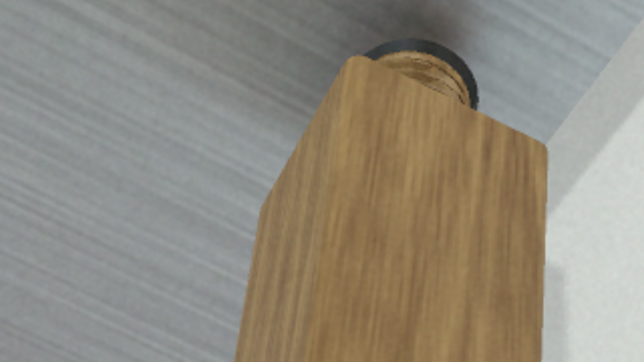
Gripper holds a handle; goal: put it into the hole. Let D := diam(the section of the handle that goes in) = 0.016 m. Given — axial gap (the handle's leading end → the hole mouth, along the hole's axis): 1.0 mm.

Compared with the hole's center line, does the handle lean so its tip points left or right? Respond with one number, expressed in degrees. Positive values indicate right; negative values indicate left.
2

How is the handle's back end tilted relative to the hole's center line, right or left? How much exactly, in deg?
2° left

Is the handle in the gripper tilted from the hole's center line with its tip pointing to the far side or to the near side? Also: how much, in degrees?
2° to the near side

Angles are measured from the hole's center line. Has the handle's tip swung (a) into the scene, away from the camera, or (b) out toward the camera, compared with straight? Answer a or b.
b

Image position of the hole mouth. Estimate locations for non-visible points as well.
(410, 99)

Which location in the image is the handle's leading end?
(409, 103)

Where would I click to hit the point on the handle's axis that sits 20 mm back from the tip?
(400, 190)

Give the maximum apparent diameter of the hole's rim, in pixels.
135

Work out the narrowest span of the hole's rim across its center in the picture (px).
119

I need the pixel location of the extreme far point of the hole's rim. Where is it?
(407, 158)

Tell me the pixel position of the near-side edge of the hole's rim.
(413, 38)

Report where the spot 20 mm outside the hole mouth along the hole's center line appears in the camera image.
(406, 182)

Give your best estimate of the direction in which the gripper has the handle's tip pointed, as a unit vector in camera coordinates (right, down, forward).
[0.10, -0.61, 0.79]

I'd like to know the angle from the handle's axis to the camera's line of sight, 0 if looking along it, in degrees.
30

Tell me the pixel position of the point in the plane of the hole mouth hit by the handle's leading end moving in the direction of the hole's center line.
(409, 99)

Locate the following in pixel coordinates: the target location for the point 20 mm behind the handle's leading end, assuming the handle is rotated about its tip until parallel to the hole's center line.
(405, 186)
